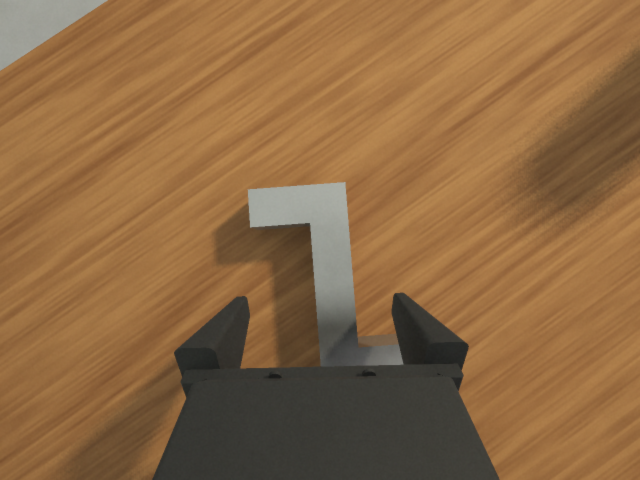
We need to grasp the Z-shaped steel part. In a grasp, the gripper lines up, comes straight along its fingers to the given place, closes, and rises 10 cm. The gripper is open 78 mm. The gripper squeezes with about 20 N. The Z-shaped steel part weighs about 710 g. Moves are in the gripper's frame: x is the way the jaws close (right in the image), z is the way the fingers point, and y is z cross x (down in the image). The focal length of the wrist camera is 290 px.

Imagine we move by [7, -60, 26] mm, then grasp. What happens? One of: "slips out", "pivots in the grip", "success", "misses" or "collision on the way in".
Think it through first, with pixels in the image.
Open fingertips: [257, 185] and [405, 182]
Their height above the table: 39 mm
Way in: clear.
Between the pads: nothing. They close 17 mm short of it.
Answer: misses

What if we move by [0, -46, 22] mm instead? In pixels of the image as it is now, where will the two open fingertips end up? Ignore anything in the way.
[245, 213] and [390, 209]

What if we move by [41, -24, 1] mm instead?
[324, 266] and [477, 263]
